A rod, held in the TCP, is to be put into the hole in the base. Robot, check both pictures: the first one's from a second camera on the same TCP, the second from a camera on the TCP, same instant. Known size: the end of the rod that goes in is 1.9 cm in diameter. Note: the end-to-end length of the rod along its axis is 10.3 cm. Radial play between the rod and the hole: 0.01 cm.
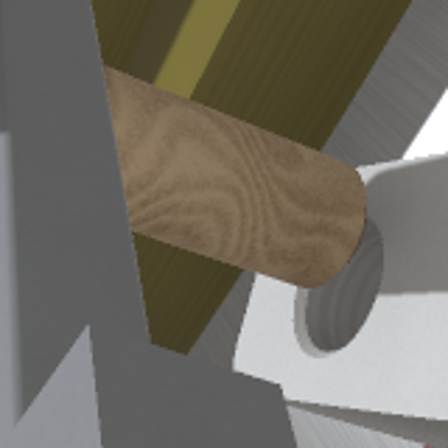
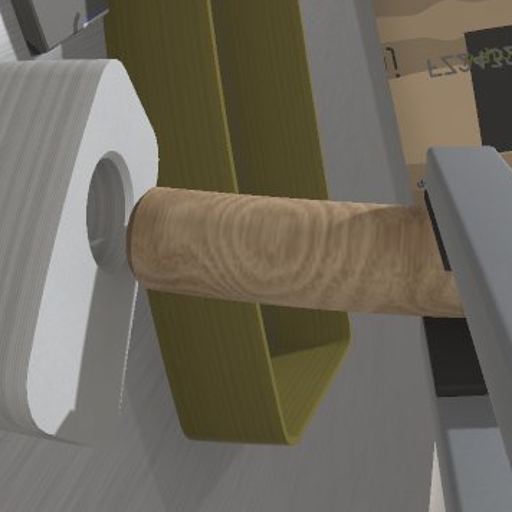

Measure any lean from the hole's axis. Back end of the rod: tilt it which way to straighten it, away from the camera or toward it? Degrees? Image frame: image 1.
Away from the camera, 5°
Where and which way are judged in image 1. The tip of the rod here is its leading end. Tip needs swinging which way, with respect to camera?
Toward the camera.
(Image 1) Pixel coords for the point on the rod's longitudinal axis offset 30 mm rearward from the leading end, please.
(161, 165)
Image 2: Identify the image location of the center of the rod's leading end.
(143, 236)
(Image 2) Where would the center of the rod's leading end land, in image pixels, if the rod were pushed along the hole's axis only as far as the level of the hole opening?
(124, 235)
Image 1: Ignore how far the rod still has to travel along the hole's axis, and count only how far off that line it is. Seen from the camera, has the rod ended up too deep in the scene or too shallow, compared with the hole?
Too deep
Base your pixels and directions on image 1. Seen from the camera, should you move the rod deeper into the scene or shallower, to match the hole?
Shallower
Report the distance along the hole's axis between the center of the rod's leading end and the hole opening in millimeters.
3.7 mm
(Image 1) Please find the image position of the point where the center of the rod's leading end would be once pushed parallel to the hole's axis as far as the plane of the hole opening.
(352, 235)
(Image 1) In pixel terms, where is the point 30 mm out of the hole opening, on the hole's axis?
(159, 222)
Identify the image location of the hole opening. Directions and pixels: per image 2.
(112, 212)
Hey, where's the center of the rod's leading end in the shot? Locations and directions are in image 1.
(332, 228)
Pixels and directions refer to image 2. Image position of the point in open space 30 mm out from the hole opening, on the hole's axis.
(278, 218)
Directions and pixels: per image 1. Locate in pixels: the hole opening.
(336, 285)
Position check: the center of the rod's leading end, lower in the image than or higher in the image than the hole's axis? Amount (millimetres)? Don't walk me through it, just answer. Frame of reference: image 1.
higher, 7.6 mm
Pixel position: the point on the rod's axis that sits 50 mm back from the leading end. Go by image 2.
(417, 261)
